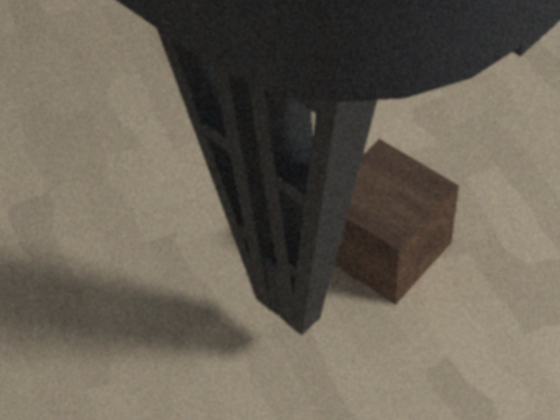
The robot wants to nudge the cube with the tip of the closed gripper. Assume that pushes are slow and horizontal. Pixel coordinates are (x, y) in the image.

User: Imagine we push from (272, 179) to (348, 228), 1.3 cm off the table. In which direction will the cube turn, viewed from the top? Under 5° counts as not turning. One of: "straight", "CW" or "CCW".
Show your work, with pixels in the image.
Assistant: In the image, it goes mostly right.
The center of mass is at (387, 221). Projected to the push's height, it's at (387, 216).
The push's line passes below the center of mass.
Pushing right, below the center of mass, turns it counterclockwise.
Answer: CCW
